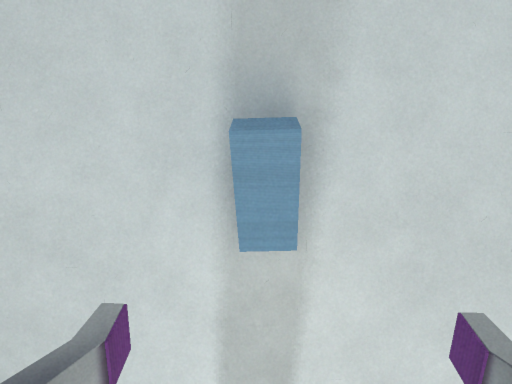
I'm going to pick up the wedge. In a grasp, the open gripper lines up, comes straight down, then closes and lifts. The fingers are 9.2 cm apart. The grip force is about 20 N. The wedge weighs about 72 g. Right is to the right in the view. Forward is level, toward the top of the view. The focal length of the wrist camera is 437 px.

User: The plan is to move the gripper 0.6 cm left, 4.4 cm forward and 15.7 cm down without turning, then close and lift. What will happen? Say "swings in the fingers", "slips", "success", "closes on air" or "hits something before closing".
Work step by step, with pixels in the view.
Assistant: Open fingertips: (189, 98) and (345, 102)
Their height above the table: 1.7 cm
Way in: clear.
Between the pads: nothing. They close 0.4 cm to the side of it.
Answer: closes on air
